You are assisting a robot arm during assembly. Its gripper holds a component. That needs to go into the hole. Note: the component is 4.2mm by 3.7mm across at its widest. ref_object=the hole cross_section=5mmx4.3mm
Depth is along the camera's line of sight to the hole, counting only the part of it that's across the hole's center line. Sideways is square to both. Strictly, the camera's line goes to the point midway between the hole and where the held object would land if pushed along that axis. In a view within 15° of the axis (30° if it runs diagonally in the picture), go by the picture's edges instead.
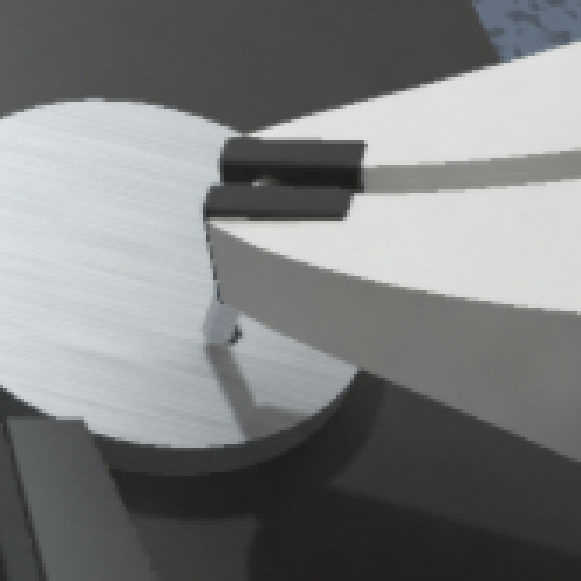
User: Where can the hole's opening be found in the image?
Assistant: x=225, y=330
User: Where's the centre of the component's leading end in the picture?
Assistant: x=215, y=335
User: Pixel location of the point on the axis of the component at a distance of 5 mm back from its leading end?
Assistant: x=224, y=312
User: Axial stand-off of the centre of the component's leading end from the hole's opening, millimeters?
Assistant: 1.4 mm
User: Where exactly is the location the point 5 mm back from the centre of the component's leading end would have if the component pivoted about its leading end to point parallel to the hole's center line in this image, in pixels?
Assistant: x=225, y=312
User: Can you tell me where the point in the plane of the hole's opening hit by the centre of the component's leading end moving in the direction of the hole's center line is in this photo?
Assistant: x=213, y=341
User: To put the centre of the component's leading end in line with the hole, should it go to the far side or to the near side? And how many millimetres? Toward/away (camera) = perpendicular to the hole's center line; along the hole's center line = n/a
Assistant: Far side, 2.8 mm
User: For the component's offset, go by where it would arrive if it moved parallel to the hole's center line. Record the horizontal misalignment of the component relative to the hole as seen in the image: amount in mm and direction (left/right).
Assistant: 1.0 mm left
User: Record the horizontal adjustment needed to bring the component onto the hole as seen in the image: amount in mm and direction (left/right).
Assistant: 1.0 mm right
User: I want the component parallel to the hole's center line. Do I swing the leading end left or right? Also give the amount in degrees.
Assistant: Left, 1.2°
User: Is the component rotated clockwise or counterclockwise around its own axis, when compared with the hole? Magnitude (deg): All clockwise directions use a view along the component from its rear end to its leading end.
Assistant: Unclear from this view: somewhere between 14.0° clockwise and 23.0° counterclockwise. I'd look again from closer, or from another side.
